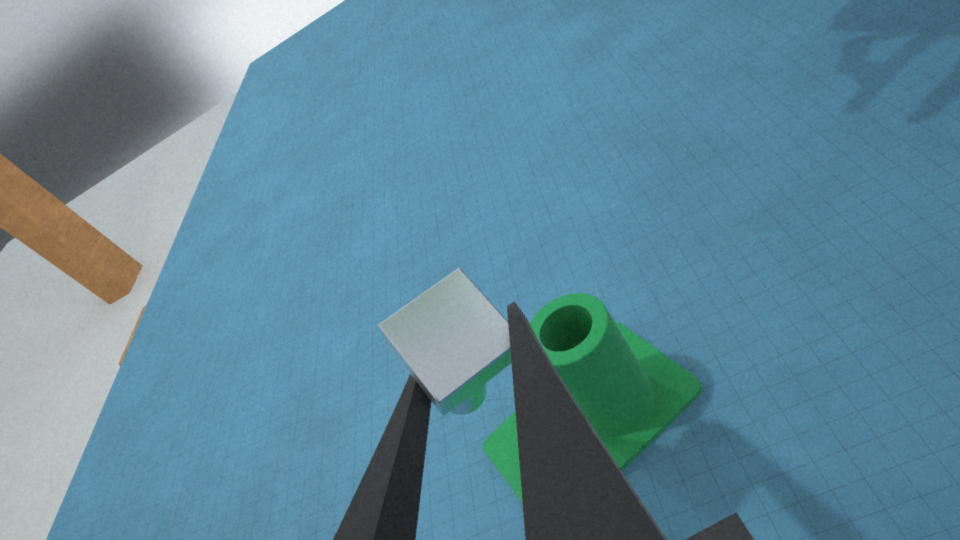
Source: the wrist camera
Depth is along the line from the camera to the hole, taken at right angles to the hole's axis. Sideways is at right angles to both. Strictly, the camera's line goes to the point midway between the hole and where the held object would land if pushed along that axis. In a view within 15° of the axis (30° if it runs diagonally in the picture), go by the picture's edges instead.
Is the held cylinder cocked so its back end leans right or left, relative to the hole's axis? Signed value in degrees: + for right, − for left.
13
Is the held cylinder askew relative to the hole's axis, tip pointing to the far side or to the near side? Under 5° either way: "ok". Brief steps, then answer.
If it were straight, the held cylinder would be seen about 46° from end-on
It's seen about 17° from end-on
Its back end leans 46 - 17 = 29° to the near side, so its tip points to the far side
Final answer: far side
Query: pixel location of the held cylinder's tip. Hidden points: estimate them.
(461, 391)
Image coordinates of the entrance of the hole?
(565, 327)
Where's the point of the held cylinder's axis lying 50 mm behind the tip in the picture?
(452, 341)
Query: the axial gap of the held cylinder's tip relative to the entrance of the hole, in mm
7.4 mm
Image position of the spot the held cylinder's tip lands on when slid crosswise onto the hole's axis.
(557, 315)
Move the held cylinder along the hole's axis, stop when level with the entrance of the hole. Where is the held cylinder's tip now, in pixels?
(471, 401)
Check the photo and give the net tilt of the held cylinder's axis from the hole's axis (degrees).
32°
